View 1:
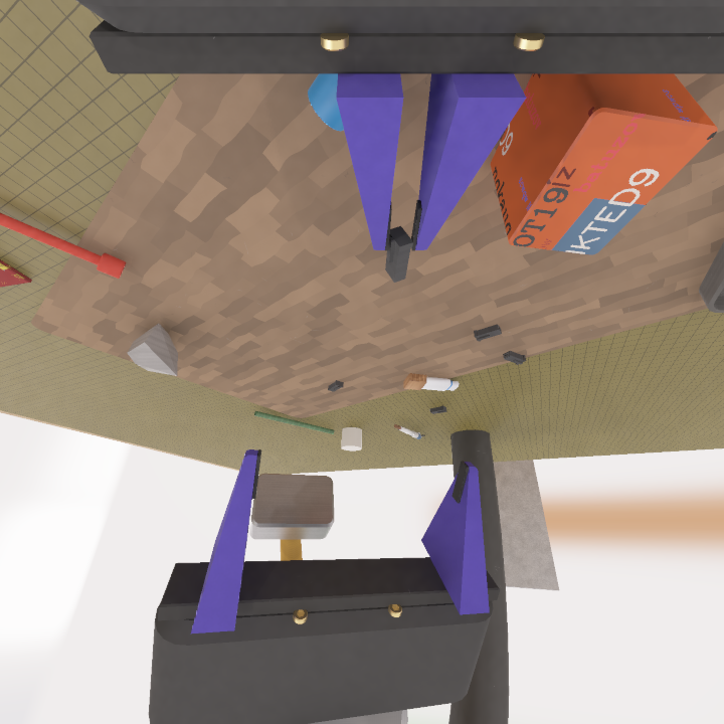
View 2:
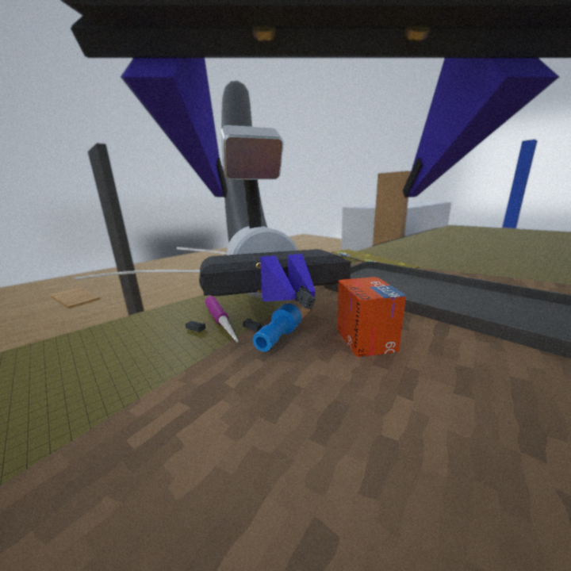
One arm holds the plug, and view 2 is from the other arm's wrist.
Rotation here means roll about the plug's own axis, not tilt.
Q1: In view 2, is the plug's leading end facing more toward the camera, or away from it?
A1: Toward

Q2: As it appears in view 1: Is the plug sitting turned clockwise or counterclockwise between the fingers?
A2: Counterclockwise

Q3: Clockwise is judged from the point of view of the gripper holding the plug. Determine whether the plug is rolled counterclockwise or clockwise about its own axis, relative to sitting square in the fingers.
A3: Counterclockwise

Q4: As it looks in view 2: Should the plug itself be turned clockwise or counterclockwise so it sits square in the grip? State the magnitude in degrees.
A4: Counterclockwise, 25 deg
